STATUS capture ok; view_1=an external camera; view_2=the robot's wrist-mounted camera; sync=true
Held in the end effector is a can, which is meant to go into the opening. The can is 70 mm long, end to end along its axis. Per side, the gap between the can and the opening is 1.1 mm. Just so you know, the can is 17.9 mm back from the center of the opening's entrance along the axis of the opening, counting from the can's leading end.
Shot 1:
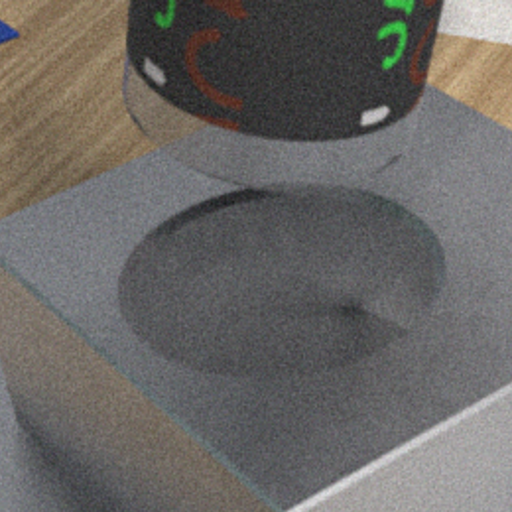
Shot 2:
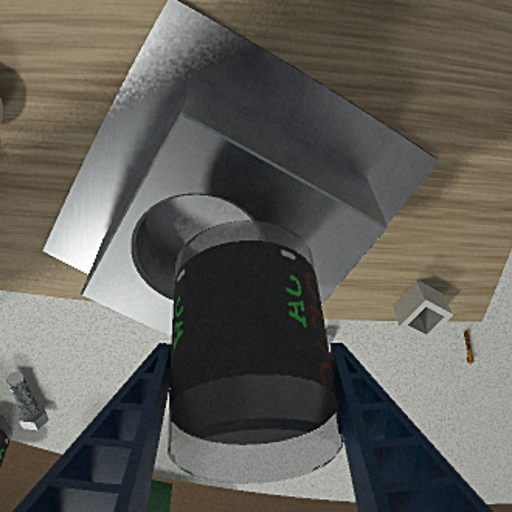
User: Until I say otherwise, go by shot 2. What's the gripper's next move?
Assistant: Swing the can's back end 4 degrees left and 13 degrees closer to the camera, pivoting on its leading end. Move the can 16.8 mm left and 9.2 mm farther from the camera. Then guide it straight in.
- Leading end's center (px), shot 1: (268, 112)
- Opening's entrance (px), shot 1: (280, 273)
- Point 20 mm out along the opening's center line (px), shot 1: (268, 165)
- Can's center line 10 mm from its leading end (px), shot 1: (277, 57)
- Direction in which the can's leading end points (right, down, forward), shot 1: [-0.15, 0.71, 0.69]
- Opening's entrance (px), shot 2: (198, 253)
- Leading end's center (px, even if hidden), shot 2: (244, 265)
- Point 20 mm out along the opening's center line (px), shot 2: (194, 286)
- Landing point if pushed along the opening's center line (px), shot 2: (244, 237)
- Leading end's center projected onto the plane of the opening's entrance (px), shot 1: (279, 206)
